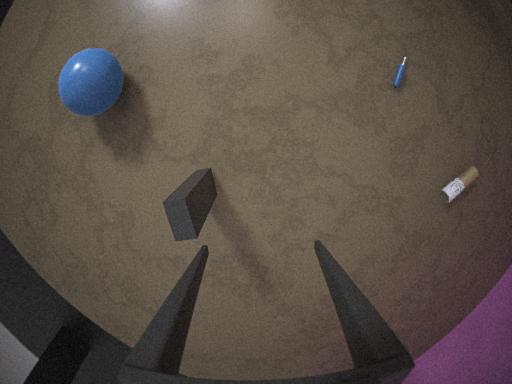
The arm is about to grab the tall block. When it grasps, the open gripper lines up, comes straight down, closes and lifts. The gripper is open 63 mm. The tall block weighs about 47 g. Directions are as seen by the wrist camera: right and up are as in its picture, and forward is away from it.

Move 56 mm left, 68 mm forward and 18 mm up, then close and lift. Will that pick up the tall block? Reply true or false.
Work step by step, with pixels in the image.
Open fingertips: (163, 209) and (230, 206)
Their height above the table: 54 mm
Way in: clear.
The fingers overlap it by 44 mm from their tips.
Width at the pads: 18 mm
Once gripped, the pads press on it about 5° from head-on.
Weight: about 47 g
Center of mass: (195, 197), 8 mm horizontally from the middle of where it's gripped
The pads can hold that.
Answer: true

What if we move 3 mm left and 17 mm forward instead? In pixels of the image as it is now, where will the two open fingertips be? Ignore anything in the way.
(208, 243) and (303, 239)

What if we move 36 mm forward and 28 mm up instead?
(217, 199) and (303, 196)
